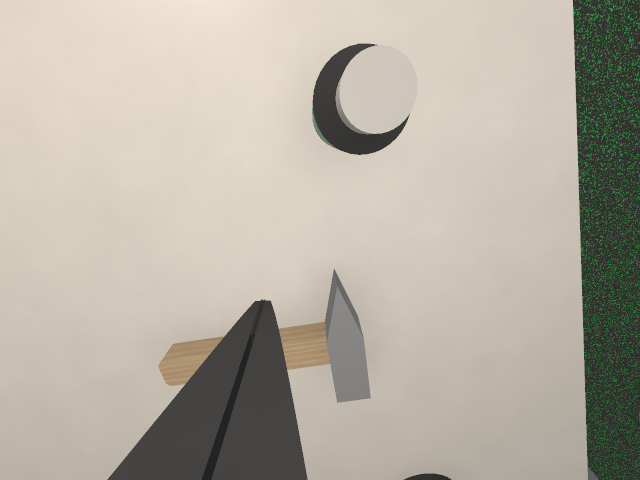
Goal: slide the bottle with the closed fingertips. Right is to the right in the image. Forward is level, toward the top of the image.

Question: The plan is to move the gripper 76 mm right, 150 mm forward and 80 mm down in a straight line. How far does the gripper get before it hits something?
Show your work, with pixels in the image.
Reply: Path of the gripper's tip: (264, 305) to (394, 13)
Height above the table: 96 mm to 15 mm
After 86 mm, a finger hits the bottle at (348, 152).
Answer: About 86 mm
